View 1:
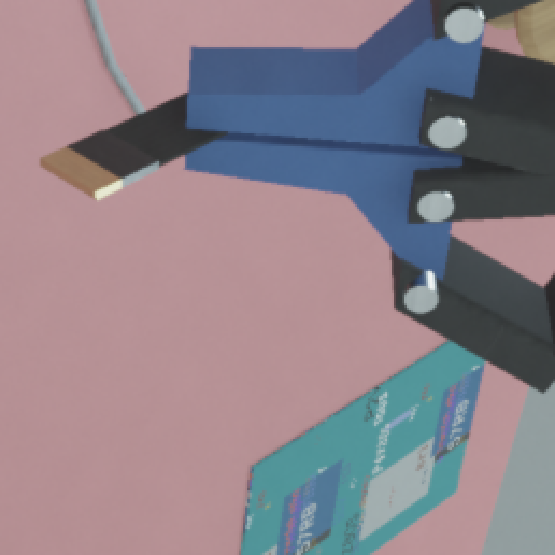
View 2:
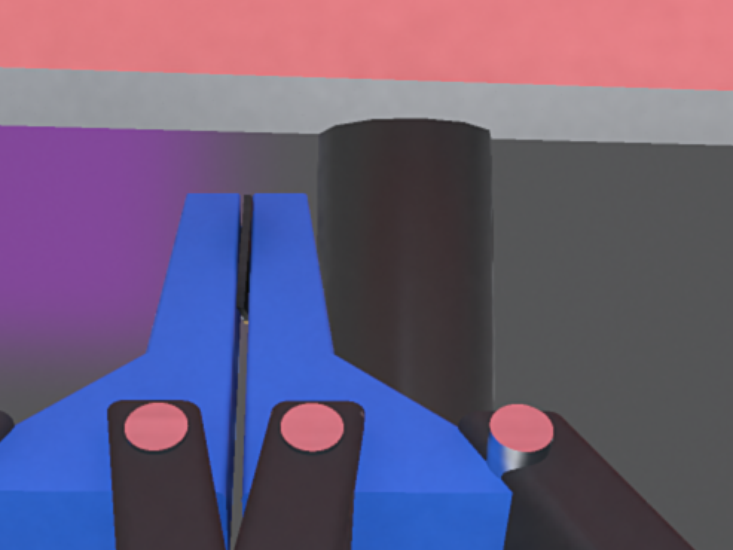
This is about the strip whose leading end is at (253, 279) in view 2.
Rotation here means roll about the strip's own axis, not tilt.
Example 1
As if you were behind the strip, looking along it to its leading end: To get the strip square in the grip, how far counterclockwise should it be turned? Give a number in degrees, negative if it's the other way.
4
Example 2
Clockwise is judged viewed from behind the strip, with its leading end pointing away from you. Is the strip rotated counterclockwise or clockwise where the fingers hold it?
clockwise
